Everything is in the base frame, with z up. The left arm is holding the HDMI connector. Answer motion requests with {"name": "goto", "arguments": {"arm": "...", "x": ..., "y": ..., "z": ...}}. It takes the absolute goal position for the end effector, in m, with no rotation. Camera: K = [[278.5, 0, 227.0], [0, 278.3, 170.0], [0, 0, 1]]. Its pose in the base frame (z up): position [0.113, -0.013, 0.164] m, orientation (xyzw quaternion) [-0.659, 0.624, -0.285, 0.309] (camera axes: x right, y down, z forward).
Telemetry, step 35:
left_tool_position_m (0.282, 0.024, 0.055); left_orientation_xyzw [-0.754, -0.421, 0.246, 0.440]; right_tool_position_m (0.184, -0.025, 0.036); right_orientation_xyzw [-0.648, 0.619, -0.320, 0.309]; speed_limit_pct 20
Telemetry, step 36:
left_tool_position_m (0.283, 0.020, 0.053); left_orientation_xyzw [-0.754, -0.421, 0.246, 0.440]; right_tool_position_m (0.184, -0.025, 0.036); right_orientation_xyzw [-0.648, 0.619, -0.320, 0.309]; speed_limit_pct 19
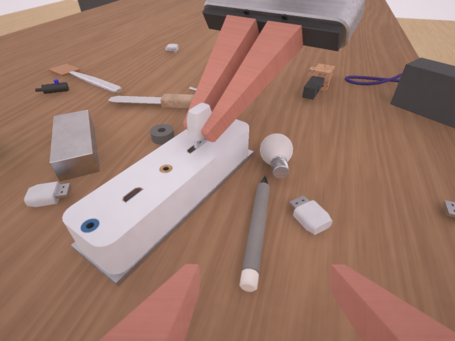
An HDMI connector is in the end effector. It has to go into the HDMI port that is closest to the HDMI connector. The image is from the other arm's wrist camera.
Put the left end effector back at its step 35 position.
{"name": "goto", "arguments": {"arm": "left", "x": 0.282, "y": 0.024, "z": 0.055}}
